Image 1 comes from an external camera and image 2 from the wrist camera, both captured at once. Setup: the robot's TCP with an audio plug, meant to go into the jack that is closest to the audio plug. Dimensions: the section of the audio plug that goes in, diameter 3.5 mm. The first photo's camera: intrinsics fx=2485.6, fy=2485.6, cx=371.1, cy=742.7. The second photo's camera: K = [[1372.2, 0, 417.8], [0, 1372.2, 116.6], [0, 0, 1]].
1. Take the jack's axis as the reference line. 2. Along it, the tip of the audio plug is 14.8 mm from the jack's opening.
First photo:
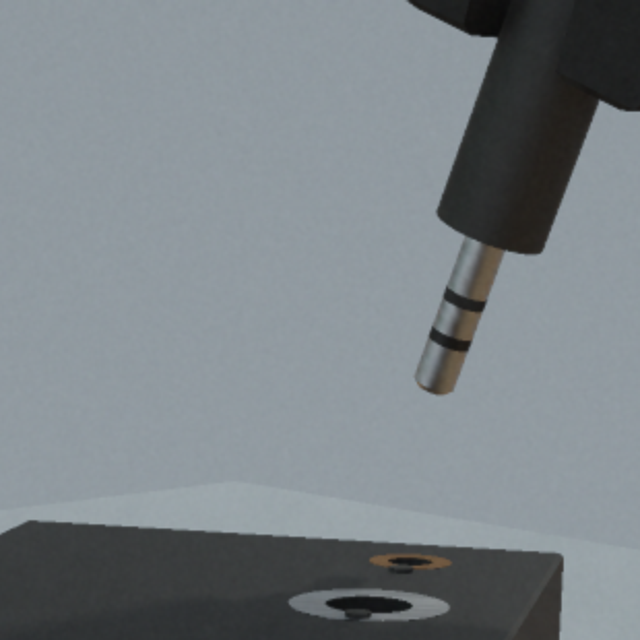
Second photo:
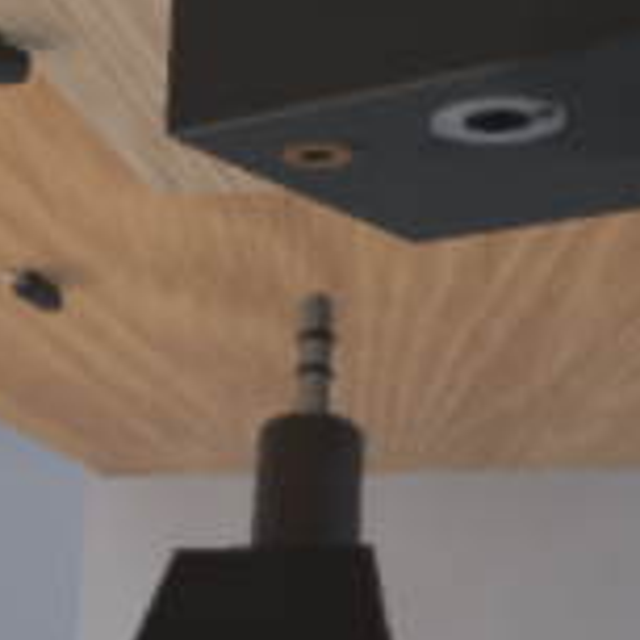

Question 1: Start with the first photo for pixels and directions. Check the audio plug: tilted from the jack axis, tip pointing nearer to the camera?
No
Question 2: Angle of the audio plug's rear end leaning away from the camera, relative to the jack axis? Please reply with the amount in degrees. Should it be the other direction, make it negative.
-12
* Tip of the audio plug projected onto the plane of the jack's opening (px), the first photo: x=425, y=565
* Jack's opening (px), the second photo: x=317, y=155
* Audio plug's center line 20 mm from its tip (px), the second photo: x=307, y=501
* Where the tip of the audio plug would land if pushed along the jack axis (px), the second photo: x=319, y=149
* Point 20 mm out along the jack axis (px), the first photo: x=419, y=323
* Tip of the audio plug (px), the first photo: x=431, y=388
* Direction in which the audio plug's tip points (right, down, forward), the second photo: [0.00, -0.76, 0.65]
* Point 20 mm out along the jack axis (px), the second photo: x=316, y=359
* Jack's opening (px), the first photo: x=410, y=561
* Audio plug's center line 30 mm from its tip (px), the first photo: x=560, y=38
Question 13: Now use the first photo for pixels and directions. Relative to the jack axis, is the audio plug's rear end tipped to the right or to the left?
Right
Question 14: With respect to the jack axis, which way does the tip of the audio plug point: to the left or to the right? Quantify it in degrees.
Left, 17°
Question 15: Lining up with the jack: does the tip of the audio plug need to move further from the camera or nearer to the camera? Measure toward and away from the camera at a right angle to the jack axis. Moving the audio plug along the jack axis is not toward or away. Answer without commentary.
Further
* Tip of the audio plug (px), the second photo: x=319, y=300
